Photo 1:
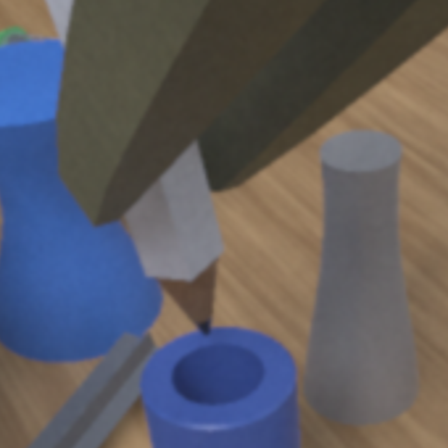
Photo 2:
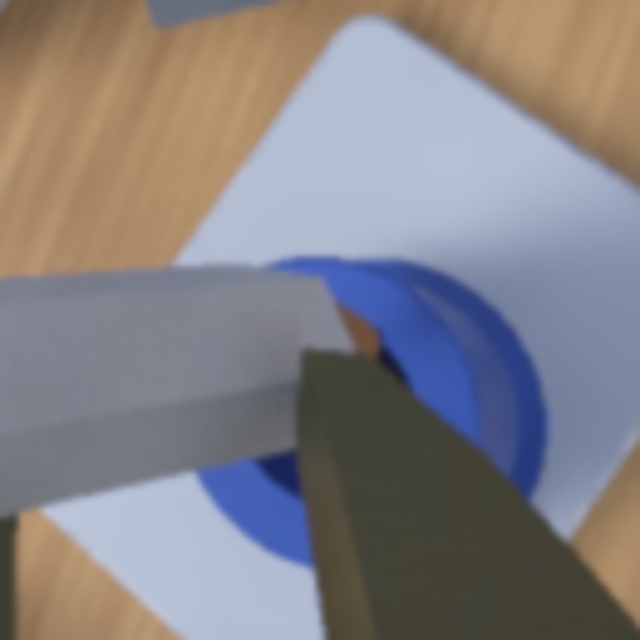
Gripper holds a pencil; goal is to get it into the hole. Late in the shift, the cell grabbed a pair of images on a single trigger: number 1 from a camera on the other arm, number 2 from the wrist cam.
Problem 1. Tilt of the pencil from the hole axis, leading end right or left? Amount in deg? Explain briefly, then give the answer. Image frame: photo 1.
Leading end at (206, 332)
20 mm back along its center line: (173, 226)
If it were straight, that would be at (189, 196)
The difference has a component of 18.9 px left
At about 8.74 px/mm, that's 18.9 / 8.74 = 2.2 mm
Its rear end leans asin(2.2 / 20) = 6° that way, so its leading end points right
Answer: Right, 6°
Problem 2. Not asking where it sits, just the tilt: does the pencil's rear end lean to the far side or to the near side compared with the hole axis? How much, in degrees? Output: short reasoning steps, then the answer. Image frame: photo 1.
Leading end at (206, 332)
20 mm back along its center line: (173, 226)
If it were straight, that would be at (189, 196)
The difference has a component of 22.7 px to the near side
At about 4.71 px/mm, that's 22.7 / 4.71 = 4.8 mm
Its rear end leans asin(4.8 / 20) = 14° that way, so its leading end points to the far side
Answer: Near side, 14°
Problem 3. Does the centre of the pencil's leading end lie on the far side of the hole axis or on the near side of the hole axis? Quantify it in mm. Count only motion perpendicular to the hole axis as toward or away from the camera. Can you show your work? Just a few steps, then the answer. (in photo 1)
Leading end at (206, 332), hole at (217, 373)
Gap along the axis ≈ 2.0 mm
Pushed straight in, it lands at (208, 344)
Its miss has a component of 30.2 px to the far side
Scale that way ≈ 4.97 px/mm
Offset = 30.2 / 4.97 = 6.1 mm
Answer: Far side, 6.1 mm
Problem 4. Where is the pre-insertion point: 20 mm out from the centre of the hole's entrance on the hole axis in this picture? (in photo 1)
(201, 239)
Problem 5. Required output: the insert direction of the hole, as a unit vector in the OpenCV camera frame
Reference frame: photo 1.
[0.07, 0.70, 0.71]
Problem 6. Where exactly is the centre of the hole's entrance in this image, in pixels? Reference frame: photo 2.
(325, 410)
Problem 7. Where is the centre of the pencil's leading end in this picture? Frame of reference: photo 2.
(377, 336)
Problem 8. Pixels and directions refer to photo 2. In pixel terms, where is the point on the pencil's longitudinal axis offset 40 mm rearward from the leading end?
(88, 378)
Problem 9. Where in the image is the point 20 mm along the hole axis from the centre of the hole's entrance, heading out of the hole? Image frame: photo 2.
(276, 410)
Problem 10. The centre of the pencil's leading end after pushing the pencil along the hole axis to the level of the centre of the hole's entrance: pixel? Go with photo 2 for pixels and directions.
(381, 337)
